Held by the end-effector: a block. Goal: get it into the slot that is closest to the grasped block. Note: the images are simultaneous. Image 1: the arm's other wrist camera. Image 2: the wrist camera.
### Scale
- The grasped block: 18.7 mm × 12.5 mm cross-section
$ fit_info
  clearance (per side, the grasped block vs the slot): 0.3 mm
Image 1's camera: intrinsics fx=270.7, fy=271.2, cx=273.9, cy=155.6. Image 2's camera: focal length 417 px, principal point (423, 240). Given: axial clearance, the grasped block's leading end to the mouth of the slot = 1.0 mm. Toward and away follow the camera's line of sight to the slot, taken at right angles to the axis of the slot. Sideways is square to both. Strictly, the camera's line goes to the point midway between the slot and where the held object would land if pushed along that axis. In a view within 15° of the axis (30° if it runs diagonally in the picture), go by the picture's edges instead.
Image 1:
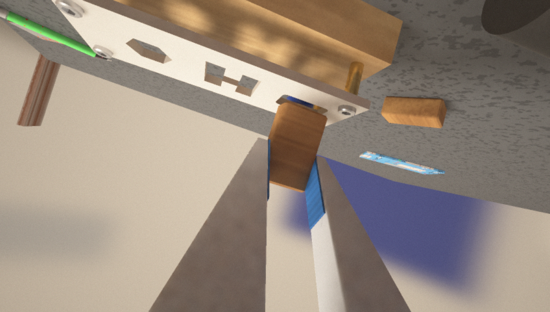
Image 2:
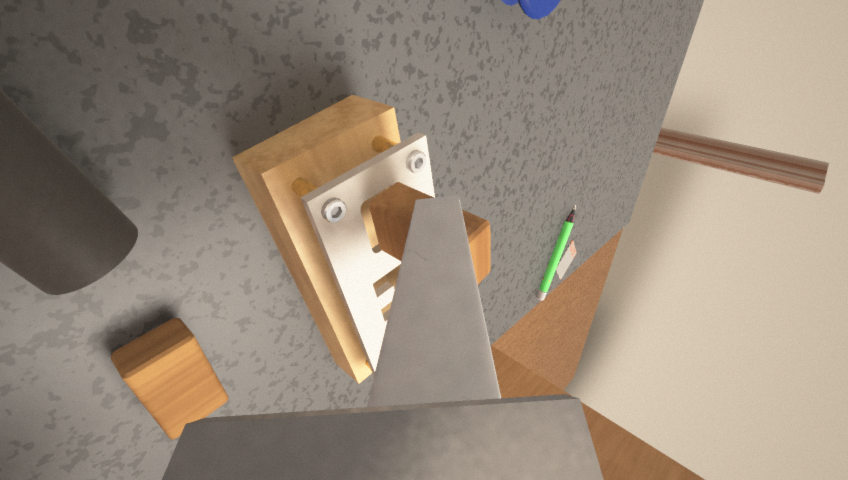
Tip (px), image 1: (303, 110)
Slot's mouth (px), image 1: (301, 106)
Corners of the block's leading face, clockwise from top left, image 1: (280, 104), (288, 101), (326, 116), (316, 118)
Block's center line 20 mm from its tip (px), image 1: (288, 157)
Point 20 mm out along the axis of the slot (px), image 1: (289, 154)
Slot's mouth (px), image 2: (384, 220)
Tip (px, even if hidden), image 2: (388, 216)
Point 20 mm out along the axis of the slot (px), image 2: (430, 250)
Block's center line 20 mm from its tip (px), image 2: (441, 243)
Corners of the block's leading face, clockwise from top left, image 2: (368, 202), (396, 182), (405, 227), (380, 247)
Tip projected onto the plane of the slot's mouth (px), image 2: (386, 214)
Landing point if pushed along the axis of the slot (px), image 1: (303, 108)
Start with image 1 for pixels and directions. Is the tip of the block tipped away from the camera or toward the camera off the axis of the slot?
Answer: Toward
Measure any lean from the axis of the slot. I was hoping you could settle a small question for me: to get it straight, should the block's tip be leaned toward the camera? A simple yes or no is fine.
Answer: No
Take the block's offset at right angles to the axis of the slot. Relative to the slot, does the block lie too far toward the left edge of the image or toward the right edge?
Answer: It lies too far toward the right edge.
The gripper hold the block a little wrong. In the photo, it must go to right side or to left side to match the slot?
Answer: Left side
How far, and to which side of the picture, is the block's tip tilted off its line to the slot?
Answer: 3.5° to the right
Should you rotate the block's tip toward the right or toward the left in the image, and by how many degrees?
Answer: Toward the left, 3.5°
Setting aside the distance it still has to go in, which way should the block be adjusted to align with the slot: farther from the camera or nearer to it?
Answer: Nearer
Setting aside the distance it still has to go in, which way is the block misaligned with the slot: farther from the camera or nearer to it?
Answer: Farther
